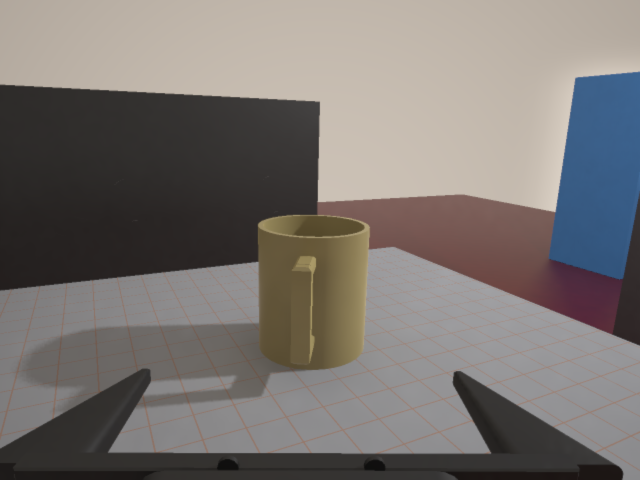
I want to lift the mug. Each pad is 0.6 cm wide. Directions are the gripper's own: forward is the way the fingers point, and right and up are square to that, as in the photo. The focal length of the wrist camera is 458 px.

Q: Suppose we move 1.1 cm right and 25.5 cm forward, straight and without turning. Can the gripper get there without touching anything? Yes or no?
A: No
